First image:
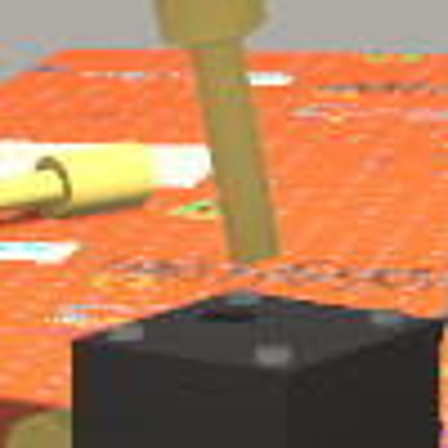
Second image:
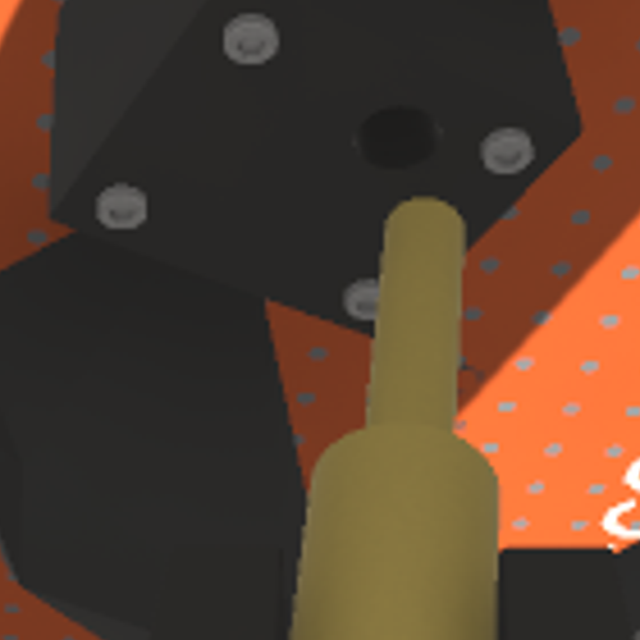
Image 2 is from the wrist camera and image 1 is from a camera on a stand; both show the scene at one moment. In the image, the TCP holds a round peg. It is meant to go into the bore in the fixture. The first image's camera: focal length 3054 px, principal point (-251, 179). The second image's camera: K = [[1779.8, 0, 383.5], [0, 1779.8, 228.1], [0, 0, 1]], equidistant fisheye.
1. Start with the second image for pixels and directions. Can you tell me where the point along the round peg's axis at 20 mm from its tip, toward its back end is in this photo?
(414, 370)
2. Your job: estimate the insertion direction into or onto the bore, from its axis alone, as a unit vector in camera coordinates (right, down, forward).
[-0.10, -0.72, 0.69]
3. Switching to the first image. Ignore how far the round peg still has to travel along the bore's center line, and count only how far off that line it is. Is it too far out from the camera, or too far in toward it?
Too far out from the camera, 1.7 mm.
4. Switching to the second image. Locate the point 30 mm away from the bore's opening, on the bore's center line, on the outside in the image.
(436, 381)
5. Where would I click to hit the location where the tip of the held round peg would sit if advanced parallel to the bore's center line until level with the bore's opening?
(414, 166)
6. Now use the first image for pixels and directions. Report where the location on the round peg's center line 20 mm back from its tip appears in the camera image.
(230, 124)
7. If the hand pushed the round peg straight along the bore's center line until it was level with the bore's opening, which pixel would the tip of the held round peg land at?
(255, 314)
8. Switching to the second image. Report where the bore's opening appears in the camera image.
(397, 138)
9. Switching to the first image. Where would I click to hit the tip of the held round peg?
(254, 254)
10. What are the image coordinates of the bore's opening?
(227, 316)
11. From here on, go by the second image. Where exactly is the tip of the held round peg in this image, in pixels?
(425, 230)
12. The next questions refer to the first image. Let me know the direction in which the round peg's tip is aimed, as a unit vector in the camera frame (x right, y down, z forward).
[0.22, 0.93, 0.30]
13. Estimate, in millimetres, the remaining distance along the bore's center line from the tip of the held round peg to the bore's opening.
8.8 mm
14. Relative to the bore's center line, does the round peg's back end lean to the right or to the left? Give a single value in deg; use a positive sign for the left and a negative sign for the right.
10
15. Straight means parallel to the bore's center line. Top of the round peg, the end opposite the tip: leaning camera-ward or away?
Camera-ward
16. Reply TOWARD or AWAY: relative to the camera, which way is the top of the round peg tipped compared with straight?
TOWARD
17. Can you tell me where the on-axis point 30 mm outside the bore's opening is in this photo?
(226, 110)
